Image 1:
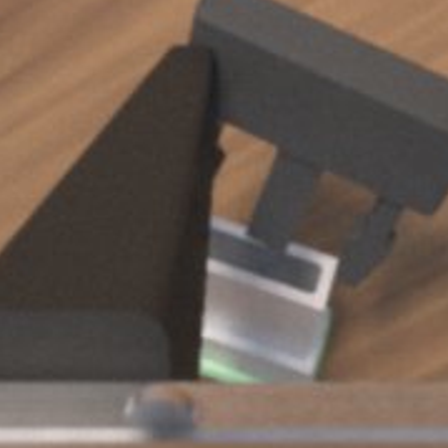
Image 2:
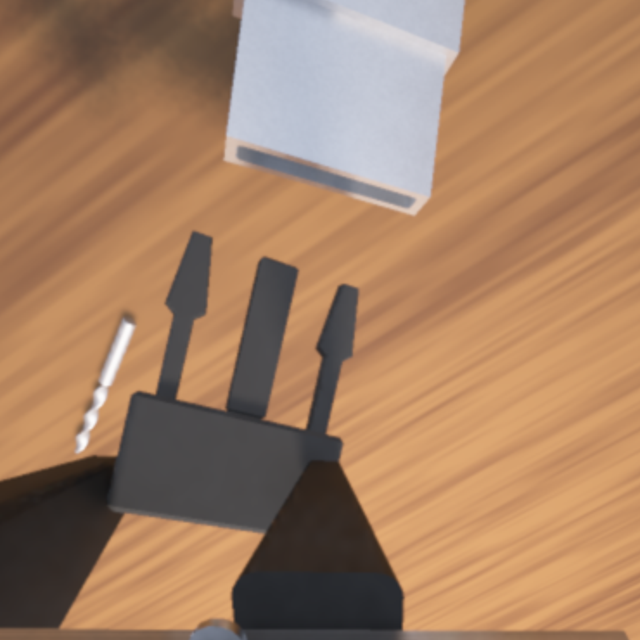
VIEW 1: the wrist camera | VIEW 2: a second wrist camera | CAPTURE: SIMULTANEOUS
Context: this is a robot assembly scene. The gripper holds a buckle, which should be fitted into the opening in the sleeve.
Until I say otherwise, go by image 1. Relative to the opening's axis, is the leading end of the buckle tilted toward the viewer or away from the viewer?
Toward

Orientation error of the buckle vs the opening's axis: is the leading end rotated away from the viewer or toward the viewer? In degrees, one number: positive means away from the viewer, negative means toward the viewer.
-5

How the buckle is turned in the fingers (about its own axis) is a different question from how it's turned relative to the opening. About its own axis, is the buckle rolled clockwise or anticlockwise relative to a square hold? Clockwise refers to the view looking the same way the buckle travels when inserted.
Clockwise

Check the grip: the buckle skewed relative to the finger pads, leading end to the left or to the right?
Left

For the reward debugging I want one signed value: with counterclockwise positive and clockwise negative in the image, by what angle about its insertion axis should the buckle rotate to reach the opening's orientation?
5°

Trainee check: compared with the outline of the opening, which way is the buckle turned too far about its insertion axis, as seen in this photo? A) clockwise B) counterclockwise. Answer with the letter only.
A

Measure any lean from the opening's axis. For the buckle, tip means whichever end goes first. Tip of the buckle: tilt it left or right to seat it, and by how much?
Right by 6°

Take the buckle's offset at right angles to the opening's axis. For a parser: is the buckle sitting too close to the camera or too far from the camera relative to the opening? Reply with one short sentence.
It is too close to the camera.

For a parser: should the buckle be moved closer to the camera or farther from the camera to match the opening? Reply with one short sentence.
It should be moved farther from the camera.
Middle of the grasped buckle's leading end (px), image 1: (269, 233)
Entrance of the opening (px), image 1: (223, 247)
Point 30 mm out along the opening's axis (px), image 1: (231, 175)
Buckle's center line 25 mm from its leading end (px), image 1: (302, 156)
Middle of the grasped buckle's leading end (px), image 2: (279, 263)
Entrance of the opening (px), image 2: (329, 179)
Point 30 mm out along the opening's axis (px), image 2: (311, 325)
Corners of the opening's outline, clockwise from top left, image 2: (236, 144), (418, 198), (409, 209), (235, 158)
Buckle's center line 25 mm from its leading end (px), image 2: (249, 391)
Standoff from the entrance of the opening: 20 mm
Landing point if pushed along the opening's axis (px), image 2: (292, 160)
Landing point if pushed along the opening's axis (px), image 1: (260, 278)

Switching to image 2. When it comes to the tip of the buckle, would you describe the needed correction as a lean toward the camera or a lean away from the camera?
Away

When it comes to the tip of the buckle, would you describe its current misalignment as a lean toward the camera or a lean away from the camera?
Toward
